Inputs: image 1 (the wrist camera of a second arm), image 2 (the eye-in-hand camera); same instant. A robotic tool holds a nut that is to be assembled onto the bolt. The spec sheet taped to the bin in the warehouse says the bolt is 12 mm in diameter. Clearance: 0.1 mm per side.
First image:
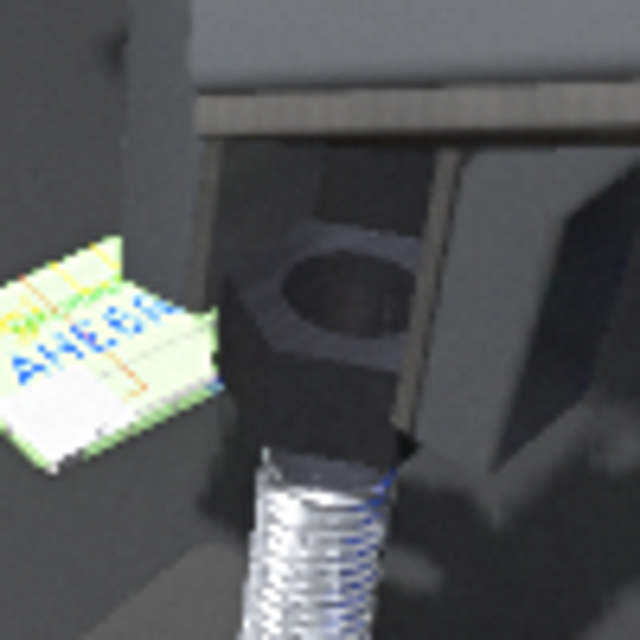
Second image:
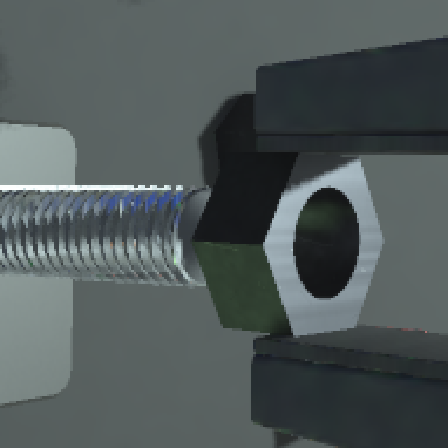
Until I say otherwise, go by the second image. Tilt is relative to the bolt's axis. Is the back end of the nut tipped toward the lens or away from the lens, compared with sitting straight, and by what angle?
Toward the lens, 4°
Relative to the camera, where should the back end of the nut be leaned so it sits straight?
Away from the camera
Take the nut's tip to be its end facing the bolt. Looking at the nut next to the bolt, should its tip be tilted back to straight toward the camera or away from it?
Its tip should be tilted back toward the camera.
